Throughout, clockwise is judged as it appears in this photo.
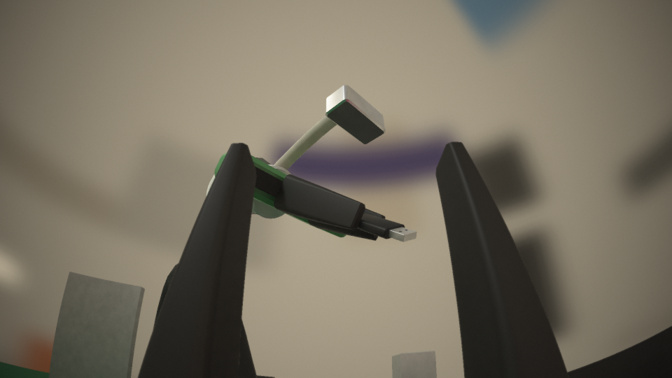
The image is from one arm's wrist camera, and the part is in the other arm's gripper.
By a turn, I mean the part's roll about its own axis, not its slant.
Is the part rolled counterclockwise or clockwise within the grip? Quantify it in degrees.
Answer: 28 degrees counterclockwise
